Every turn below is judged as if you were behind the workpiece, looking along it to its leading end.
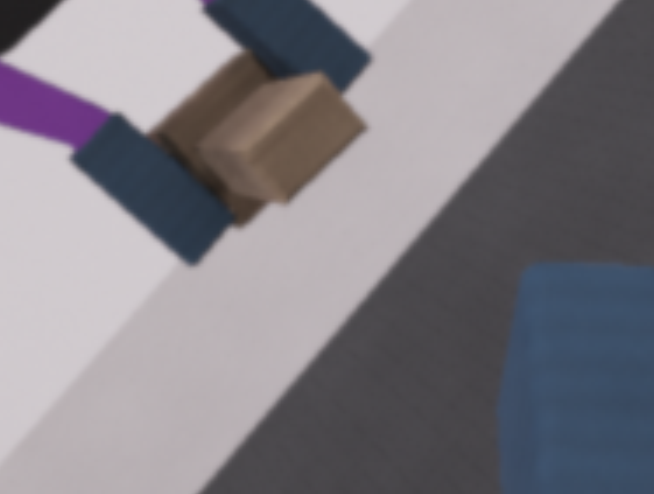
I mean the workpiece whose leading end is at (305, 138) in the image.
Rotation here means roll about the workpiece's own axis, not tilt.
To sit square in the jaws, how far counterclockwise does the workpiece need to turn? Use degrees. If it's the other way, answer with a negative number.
-6

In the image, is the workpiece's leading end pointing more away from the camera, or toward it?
Toward

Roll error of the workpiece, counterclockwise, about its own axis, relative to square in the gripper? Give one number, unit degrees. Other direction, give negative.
6
